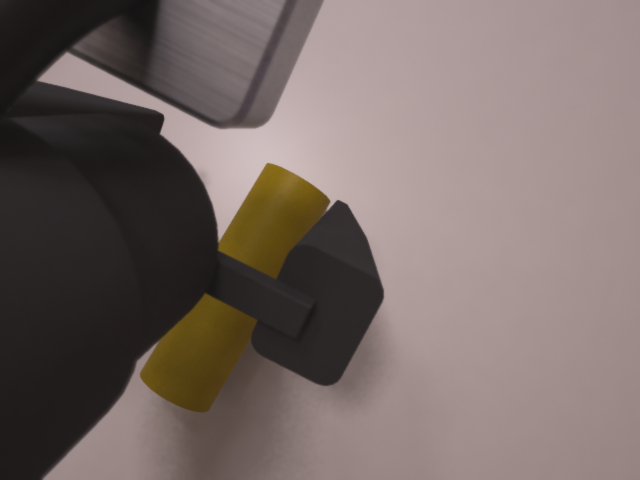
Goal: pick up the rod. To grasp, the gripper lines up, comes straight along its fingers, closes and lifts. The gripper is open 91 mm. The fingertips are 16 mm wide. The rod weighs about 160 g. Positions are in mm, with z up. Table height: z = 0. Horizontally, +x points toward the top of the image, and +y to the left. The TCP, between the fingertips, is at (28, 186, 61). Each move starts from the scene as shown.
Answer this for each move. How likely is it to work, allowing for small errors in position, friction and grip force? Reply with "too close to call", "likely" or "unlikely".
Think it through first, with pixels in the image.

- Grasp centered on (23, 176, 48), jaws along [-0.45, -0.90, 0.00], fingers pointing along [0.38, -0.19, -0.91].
Open fingertips: (189, 148) and (351, 227)
Their height above the table: 48 mm
Way in: clear.
Between the pads: nothing. They close 3 mm short of it.
Answer: unlikely

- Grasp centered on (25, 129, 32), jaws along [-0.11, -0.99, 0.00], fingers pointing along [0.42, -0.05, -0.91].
Open fingertips: (274, 181) and (443, 199)
Their height above the table: 32 mm
Way in: a finger hits the rod at (269, 198).
Answer: unlikely

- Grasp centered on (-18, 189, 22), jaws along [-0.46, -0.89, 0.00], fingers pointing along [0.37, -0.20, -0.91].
Open fingertips: (175, 234) and (322, 312)
Their height above the table: 22 mm
Way in: clear.
The fingers overlap it by 24 mm from their tips.
Width at the pads: 41 mm
Once gripped, the pads press on it head-on.
Weight: about 160 g
Center of mass: (238, 284)
The pads can hold that.
Answer: likely

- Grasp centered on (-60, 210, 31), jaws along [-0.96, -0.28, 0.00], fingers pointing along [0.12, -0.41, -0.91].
Open fingertips: (181, 267) and (226, 439)
Their height above the table: 31 mm
Way in: clear.
The fingers overlap it by 15 mm from their tips.
They meet a corner or a slope.
That's too steep for friction to hold.
Answer: unlikely

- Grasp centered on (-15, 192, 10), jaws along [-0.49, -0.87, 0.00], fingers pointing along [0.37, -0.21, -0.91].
Open fingertips: (178, 229) and (317, 307)
Their height above the table: 10 mm
Way in: clear.
The fingers overlap it by 38 mm from their tips.
Width at the pads: 41 mm
Once gripped, the pads press on it head-on.
Weight: about 160 g
Center of mass: (238, 284)
The pads can hold that.
Answer: likely
